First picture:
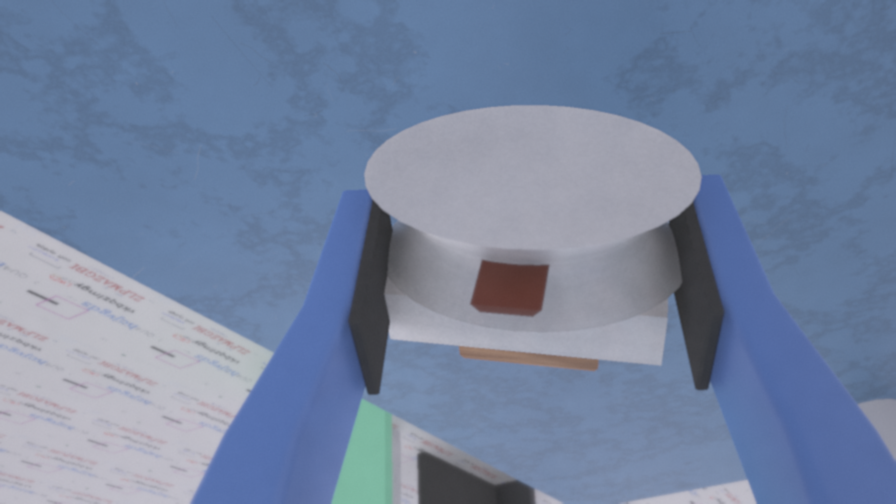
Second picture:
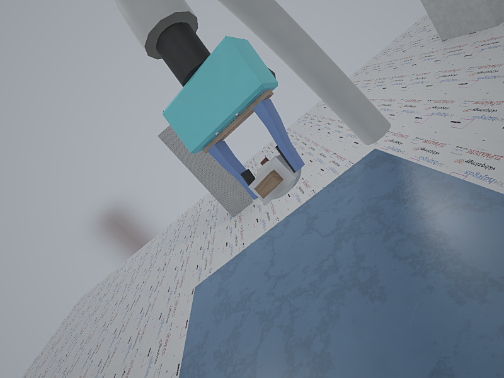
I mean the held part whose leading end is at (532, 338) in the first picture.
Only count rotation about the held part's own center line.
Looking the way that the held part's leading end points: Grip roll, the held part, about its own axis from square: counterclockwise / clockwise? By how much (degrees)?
9 degrees clockwise
